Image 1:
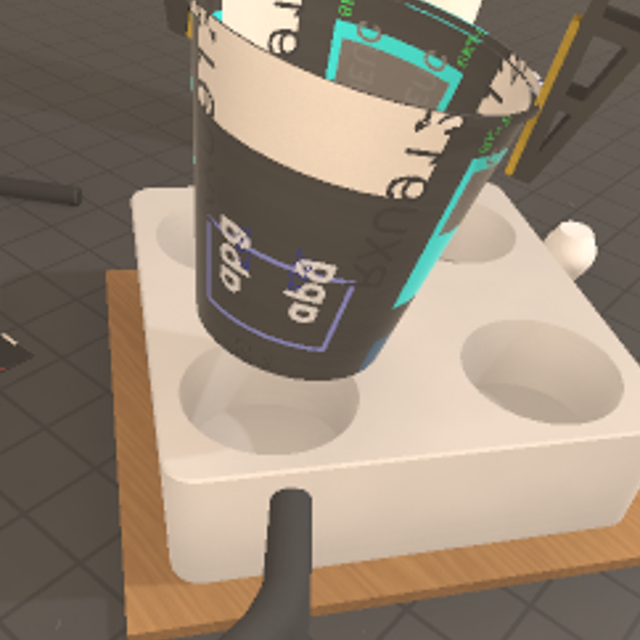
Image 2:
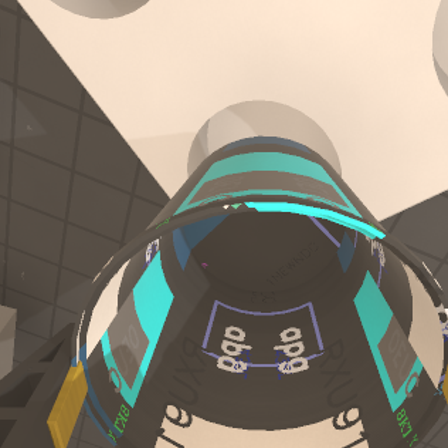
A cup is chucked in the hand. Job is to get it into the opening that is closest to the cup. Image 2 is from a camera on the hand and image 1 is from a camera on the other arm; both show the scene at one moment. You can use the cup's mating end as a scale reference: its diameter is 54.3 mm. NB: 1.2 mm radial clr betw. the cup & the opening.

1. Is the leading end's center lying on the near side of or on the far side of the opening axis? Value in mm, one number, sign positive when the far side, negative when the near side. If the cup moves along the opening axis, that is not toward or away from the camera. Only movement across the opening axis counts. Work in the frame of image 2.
-2
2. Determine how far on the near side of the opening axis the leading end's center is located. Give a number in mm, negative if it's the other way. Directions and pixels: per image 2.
2
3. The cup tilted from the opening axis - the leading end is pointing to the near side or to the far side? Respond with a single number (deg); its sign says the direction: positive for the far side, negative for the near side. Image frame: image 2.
6.7
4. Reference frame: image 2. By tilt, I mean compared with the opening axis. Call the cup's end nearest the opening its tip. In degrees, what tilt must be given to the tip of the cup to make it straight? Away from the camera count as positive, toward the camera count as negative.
-6.7°
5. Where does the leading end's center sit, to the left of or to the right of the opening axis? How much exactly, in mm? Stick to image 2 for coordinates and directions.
Right, 5 mm
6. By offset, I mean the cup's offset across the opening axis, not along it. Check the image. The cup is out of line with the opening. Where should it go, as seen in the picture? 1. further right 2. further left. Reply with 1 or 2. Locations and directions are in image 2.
2
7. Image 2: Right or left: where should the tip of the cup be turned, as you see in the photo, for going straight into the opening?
right
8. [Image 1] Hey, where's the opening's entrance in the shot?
(270, 390)
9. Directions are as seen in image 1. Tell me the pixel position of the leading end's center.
(291, 317)
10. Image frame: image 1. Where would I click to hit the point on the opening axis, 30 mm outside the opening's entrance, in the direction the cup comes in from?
(273, 312)
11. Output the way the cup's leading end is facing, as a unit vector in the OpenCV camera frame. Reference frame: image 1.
[-0.27, 0.68, 0.68]
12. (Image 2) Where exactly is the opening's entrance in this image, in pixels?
(263, 180)
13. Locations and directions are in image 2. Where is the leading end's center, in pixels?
(264, 221)
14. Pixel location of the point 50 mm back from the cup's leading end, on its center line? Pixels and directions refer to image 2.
(264, 308)
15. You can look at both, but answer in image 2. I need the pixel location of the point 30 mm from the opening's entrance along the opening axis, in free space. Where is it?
(248, 221)
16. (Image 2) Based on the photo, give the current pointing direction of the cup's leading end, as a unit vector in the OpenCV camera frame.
[0.00, -0.59, 0.81]
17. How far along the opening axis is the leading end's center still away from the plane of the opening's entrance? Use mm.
30 mm
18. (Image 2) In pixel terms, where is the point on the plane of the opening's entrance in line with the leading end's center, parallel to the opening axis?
(277, 180)
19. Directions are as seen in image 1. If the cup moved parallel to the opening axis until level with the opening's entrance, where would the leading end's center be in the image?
(286, 395)
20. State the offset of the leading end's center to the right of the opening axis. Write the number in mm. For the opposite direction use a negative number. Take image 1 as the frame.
5
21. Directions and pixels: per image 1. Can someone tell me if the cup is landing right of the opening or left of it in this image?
It's landing right of it.
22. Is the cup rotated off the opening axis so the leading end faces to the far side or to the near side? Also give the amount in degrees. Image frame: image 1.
Near side, 0.5°
